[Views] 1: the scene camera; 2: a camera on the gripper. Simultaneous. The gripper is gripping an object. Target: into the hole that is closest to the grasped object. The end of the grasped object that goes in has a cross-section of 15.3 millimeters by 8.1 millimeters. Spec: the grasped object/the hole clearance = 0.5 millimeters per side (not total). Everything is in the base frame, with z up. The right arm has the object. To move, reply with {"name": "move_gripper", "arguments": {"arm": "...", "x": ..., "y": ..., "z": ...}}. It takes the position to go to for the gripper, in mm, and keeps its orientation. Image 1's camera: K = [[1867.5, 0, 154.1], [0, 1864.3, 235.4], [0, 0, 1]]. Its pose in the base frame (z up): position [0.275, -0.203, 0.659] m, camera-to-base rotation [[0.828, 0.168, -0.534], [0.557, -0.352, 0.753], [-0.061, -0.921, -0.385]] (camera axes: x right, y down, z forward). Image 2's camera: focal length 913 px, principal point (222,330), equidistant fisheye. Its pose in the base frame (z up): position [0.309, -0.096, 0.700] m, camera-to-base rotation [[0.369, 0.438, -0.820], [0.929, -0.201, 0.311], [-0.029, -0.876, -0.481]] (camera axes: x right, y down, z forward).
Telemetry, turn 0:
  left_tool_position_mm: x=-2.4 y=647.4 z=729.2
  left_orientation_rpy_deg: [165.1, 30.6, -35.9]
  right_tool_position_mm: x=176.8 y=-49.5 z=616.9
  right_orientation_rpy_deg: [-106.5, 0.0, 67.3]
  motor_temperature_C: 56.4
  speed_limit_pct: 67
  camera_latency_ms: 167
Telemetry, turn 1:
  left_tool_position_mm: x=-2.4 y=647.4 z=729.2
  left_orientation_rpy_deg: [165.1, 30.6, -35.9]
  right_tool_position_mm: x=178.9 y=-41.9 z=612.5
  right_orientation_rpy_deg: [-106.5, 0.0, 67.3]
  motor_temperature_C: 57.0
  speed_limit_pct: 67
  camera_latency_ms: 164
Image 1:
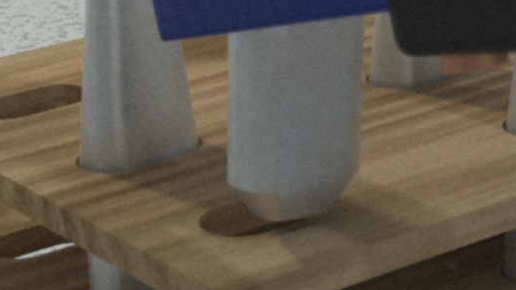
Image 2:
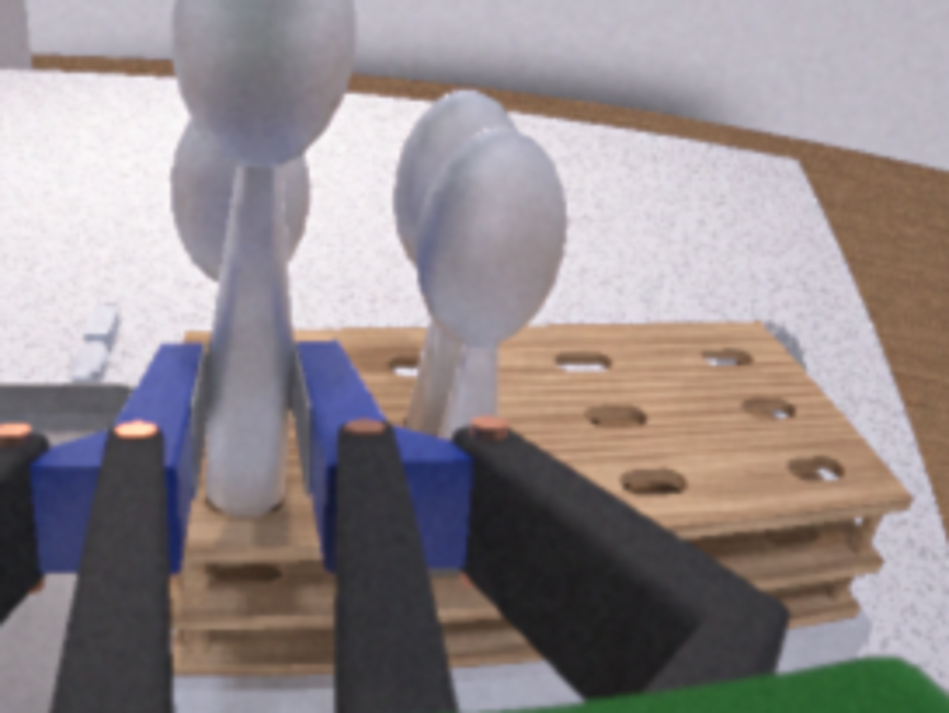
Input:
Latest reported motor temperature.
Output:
57.0 C
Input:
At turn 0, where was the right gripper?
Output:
x=176.8 y=-49.5 z=616.9
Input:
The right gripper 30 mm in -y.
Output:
{"name": "move_gripper", "arguments": {"arm": "right", "x": 178.9, "y": -71.9, "z": 612.5}}
